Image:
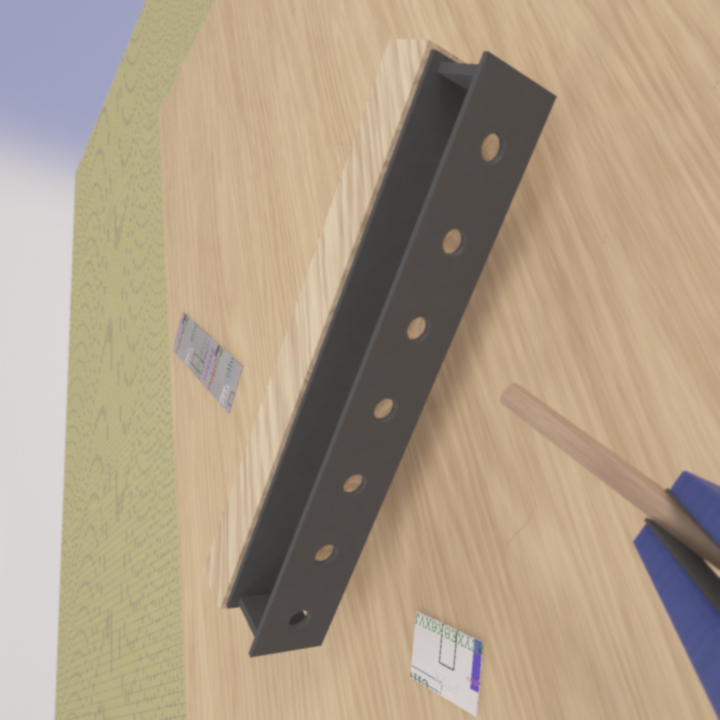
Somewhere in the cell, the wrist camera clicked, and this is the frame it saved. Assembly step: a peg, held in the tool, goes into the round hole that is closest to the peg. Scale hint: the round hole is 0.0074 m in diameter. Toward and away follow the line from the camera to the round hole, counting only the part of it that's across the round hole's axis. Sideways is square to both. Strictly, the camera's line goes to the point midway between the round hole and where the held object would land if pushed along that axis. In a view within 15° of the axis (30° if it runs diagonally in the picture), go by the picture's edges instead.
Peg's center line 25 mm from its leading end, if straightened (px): (592, 449)
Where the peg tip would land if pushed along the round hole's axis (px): (406, 325)
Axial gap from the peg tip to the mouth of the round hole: 44.1 mm
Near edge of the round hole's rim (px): (411, 324)
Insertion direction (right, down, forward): [-0.50, -0.41, 0.76]
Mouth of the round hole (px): (418, 329)
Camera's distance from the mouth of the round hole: 18.3 cm
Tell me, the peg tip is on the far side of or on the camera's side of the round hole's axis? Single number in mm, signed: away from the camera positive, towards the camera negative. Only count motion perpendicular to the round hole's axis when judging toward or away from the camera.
-5.1
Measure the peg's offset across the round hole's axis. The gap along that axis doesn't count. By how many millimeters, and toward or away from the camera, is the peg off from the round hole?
5.1 mm toward the camera.
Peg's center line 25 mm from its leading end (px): (594, 456)
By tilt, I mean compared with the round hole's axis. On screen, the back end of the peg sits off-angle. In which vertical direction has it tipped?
Down
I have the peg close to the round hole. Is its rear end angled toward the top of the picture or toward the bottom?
Bottom
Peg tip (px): (509, 394)
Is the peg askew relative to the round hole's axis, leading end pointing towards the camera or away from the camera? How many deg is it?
6° towards
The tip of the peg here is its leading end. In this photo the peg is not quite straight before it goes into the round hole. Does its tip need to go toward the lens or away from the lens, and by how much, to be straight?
Away from the lens, 6°
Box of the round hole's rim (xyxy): [408, 318, 429, 341]
